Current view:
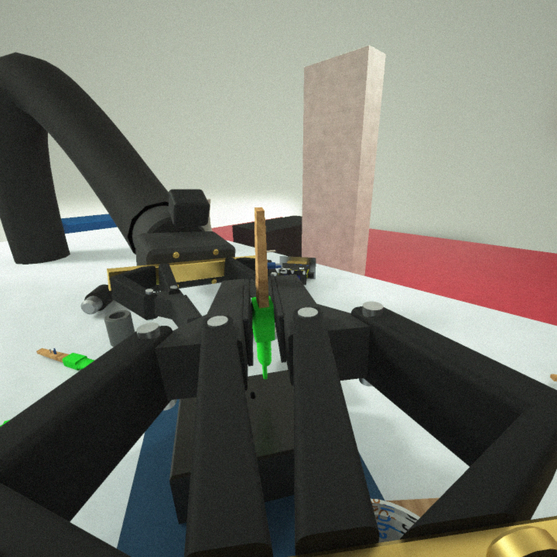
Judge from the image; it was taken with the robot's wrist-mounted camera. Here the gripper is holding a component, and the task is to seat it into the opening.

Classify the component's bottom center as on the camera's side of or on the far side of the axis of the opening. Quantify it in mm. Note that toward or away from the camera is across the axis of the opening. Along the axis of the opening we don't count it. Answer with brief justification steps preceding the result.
Bottom at (264, 376), opening at (252, 395)
Gap along the axis ≈ 8.7 mm
Pushed straight in, it lands at (265, 393)
Its miss has a component of 0.4 px away from the camera
Scale that way ≈ 1.8 px/mm
Offset = 0.4 / 1.8 = 0.2 mm
So: Far side, 0.2 mm

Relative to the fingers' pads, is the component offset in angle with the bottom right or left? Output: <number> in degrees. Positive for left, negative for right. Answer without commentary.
3

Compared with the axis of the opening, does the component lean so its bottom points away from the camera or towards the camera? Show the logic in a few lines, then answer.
Bottom at (264, 376)
50 mm back along its center line: (261, 260)
If it were straight, that would be at (260, 253)
The difference has a component of 5.7 px towards the camera
At about 0.86 px/mm, that's 5.7 / 0.86 = 6.6 mm
Its top leans asin(6.6 / 50) = 8° that way, so its bottom points away from the camera
So: Away
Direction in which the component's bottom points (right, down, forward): [0.00, 0.88, 0.47]
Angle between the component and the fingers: 83°
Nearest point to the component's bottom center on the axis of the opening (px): (251, 377)
